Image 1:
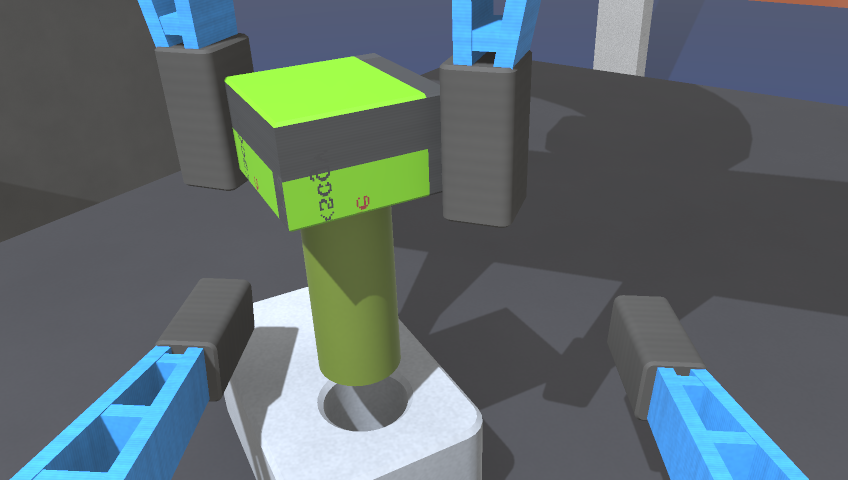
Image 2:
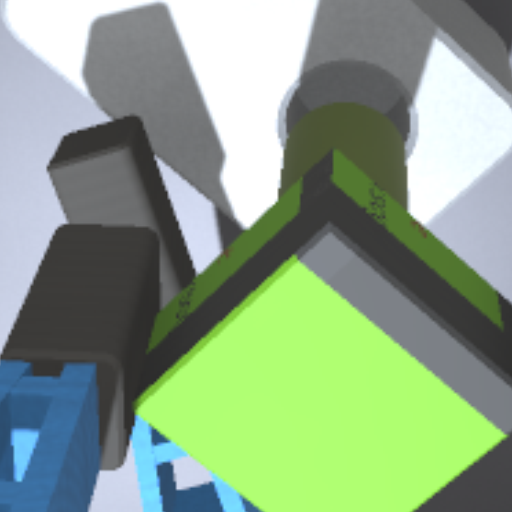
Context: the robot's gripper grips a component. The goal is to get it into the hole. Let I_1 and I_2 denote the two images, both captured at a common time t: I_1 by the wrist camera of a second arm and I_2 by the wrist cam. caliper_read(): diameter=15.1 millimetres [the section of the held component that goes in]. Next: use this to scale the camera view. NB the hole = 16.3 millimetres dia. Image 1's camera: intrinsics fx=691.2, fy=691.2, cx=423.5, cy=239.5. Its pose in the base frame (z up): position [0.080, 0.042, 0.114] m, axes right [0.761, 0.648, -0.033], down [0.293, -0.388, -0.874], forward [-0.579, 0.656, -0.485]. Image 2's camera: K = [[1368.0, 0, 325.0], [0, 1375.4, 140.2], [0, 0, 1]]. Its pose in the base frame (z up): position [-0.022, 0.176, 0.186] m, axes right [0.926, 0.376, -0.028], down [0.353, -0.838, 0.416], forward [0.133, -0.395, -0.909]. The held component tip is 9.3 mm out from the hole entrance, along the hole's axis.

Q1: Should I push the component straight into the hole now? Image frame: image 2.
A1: Yes. It's lined up and straight, so slide it straight in.
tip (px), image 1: [360, 358]
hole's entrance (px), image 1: [365, 396]
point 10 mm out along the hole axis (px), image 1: [361, 355]
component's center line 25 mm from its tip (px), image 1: [348, 240]
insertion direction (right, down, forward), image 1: [0.03, 0.87, 0.49]
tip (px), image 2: [344, 158]
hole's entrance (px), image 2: [347, 126]
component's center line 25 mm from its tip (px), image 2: [340, 260]
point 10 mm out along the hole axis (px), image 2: [346, 159]
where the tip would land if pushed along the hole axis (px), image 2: [345, 127]
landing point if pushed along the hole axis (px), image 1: [363, 397]
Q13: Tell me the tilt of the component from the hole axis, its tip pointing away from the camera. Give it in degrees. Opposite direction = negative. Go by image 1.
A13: 0
